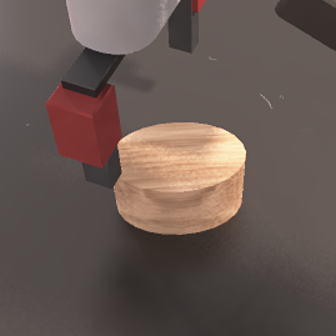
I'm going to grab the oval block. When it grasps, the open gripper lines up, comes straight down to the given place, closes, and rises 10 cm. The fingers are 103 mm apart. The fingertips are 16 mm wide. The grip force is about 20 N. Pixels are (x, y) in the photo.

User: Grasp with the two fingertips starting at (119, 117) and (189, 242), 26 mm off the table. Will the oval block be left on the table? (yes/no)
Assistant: no
